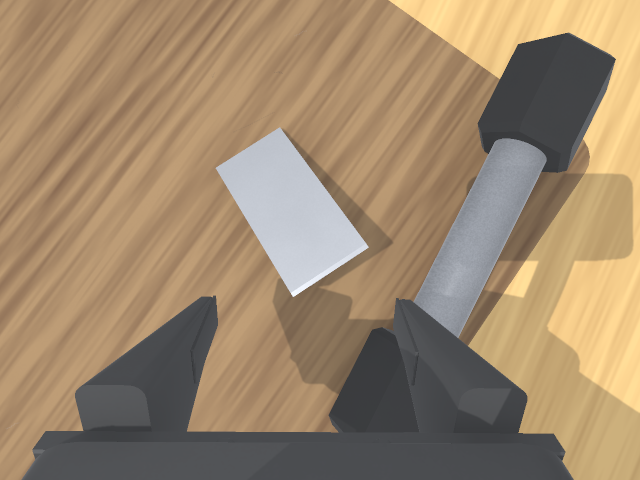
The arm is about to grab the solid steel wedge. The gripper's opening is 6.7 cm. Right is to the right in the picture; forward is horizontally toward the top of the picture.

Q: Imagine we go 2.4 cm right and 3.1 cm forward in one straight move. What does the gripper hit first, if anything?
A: Nothing
